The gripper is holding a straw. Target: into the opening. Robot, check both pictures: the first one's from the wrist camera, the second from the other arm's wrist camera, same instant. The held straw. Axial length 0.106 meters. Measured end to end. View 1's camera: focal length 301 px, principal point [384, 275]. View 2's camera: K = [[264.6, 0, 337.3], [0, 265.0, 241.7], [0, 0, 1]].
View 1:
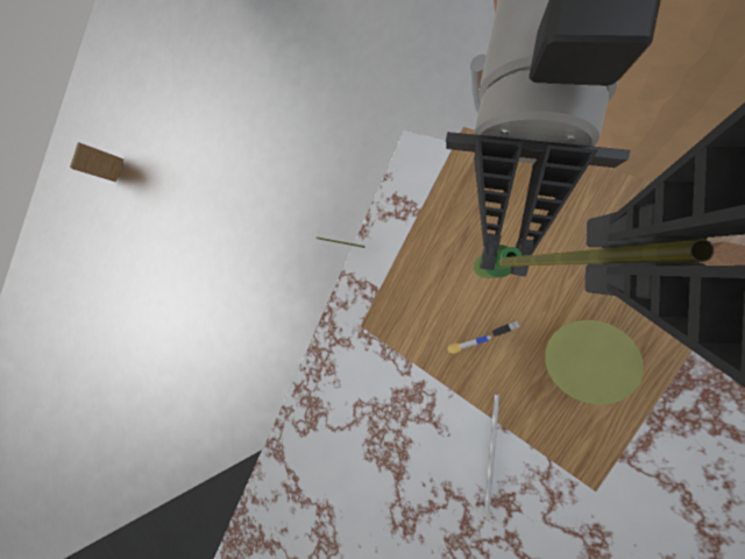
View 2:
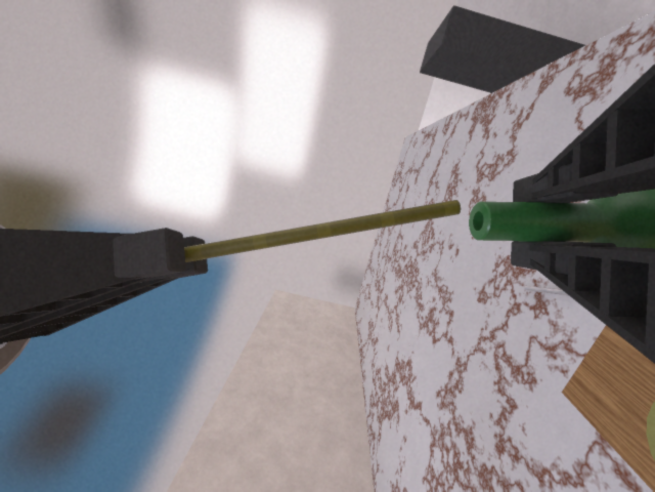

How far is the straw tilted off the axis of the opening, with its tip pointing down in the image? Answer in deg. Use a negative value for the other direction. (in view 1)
-2
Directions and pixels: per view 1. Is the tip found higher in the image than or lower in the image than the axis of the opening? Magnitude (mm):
lower, 3.3 mm
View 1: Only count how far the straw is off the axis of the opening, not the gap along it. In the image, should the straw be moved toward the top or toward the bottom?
Top
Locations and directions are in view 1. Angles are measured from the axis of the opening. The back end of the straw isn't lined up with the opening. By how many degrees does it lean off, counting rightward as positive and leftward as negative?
+11°
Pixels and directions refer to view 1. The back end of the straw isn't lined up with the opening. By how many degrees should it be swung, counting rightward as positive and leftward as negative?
-11°
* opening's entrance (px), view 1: [511, 256]
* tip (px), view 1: [502, 262]
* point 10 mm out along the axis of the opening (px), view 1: [515, 255]
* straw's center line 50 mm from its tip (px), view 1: [550, 259]
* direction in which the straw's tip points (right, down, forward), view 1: [0.03, -0.02, 1.00]
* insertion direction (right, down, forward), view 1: [0.22, 0.02, 0.98]
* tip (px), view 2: [457, 207]
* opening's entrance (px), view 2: [478, 221]
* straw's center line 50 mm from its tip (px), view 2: [292, 236]
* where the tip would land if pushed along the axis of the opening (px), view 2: [470, 207]
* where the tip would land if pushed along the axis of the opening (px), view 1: [501, 262]
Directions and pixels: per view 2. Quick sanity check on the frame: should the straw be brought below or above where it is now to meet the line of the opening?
Below
